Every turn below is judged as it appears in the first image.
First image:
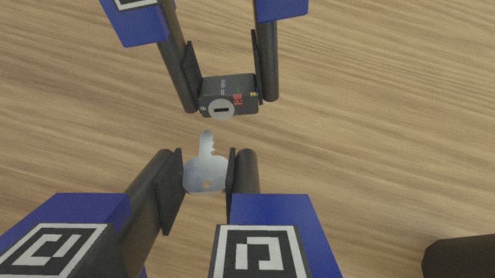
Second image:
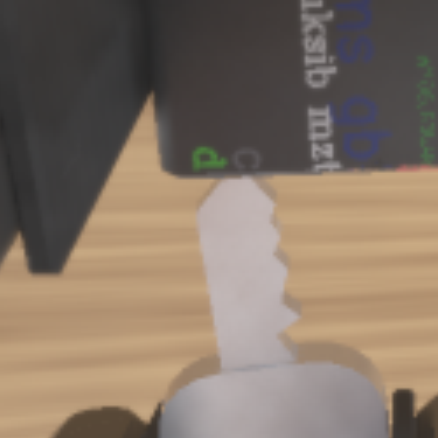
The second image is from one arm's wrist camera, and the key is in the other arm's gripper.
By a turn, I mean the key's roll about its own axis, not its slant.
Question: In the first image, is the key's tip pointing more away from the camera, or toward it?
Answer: away
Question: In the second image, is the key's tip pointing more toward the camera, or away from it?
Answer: toward
